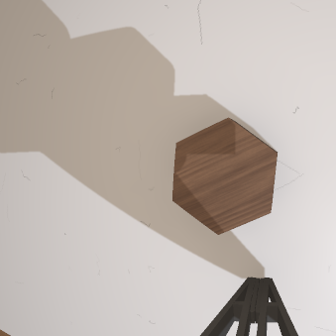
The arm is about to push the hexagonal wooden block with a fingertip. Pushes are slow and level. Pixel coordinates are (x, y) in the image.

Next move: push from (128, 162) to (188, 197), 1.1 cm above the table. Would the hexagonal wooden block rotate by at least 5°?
Yes
